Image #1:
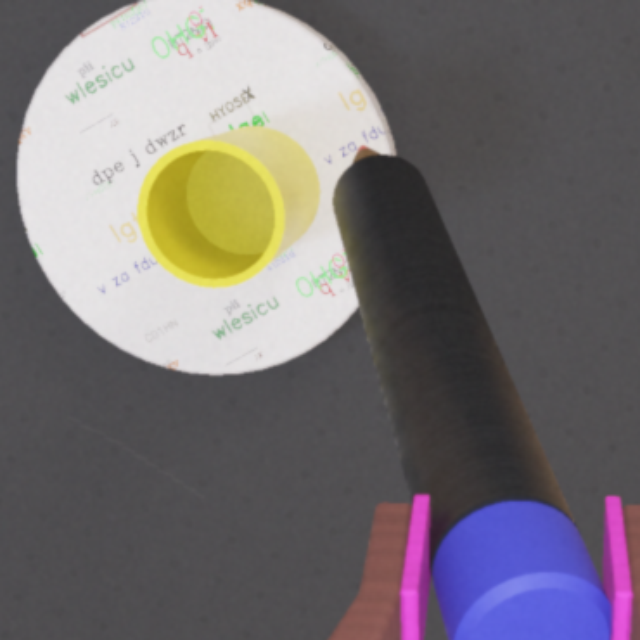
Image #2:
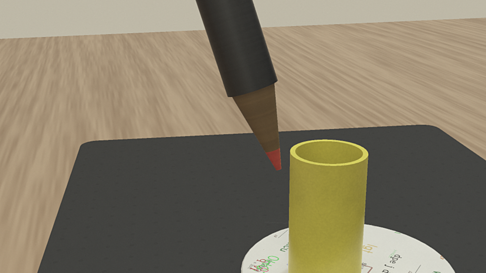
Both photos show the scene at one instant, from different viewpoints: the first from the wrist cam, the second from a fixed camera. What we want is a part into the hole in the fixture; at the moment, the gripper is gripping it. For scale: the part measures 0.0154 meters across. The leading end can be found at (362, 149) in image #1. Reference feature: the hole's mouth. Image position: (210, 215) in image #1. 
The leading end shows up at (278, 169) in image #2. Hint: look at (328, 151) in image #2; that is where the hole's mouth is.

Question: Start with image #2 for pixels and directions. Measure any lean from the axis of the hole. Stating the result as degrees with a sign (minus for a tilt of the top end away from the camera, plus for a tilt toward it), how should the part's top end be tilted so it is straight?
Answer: +5.4°
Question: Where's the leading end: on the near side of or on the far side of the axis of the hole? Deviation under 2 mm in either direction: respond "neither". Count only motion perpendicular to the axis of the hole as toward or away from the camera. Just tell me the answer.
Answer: Near side
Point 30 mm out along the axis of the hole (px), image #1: (171, 236)
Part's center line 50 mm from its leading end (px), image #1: (402, 260)
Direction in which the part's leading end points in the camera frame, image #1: [-0.22, -0.50, 0.84]
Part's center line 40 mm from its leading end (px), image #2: (237, 40)
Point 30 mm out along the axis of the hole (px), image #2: (332, 64)
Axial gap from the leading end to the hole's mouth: 3 mm
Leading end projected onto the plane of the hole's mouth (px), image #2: (278, 179)
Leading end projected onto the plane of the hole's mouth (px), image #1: (364, 147)
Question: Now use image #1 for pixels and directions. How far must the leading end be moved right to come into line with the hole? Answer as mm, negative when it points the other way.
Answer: -28
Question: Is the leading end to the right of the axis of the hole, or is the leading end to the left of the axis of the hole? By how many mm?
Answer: Right, 28 mm
